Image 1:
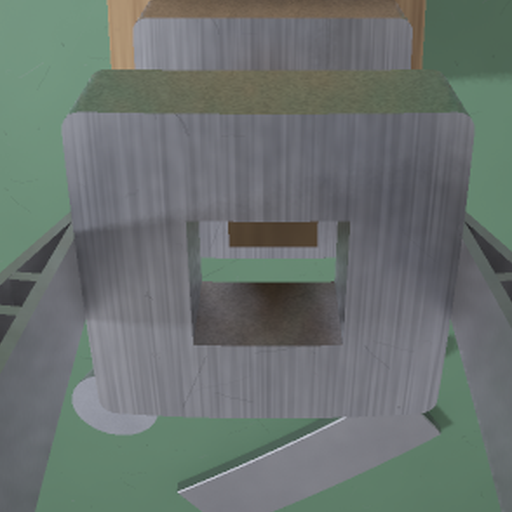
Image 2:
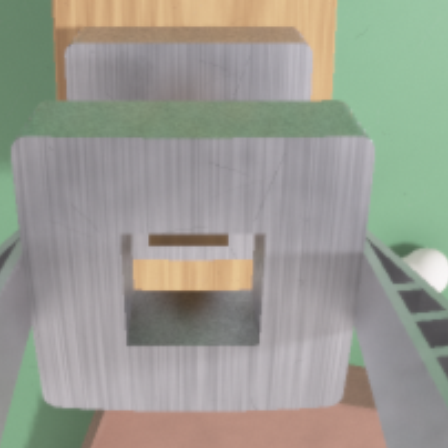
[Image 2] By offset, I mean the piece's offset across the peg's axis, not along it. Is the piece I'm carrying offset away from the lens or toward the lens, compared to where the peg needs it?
It's offset away from the lens.
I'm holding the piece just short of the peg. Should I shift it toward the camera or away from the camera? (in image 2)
I should shift it toward the camera.
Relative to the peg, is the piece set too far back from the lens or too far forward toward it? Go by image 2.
Too far back from the lens, 1 mm.
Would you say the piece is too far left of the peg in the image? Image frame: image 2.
No
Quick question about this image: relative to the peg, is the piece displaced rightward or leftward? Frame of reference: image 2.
It's displaced rightward.
